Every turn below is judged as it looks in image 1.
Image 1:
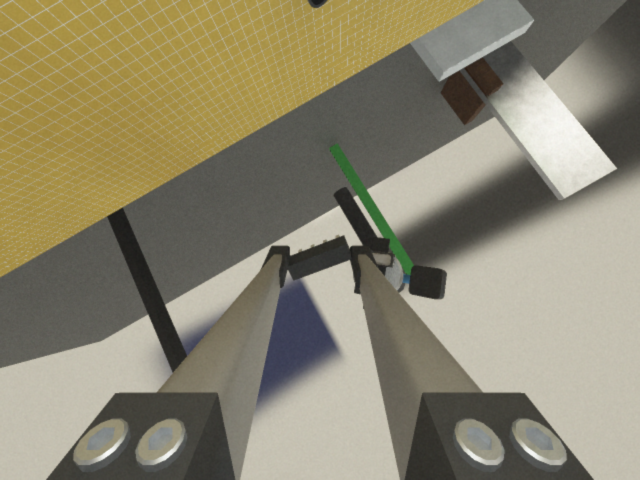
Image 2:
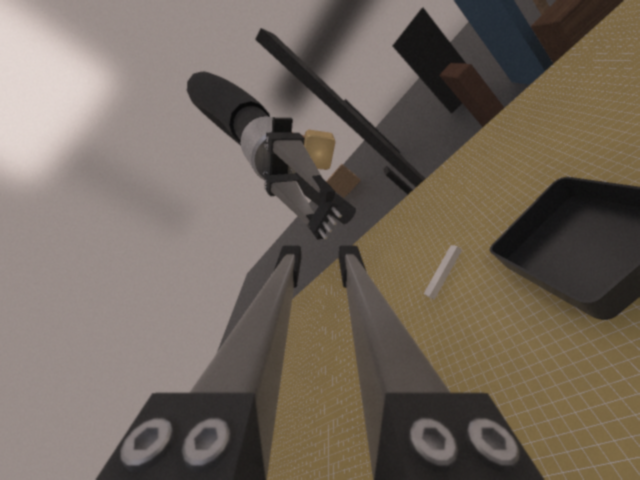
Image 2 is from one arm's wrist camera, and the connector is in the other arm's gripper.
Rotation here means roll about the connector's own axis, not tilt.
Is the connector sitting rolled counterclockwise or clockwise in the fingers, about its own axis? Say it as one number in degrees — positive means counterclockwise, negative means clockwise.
23
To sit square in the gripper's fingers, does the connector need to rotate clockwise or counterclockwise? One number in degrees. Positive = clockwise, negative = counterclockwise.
23
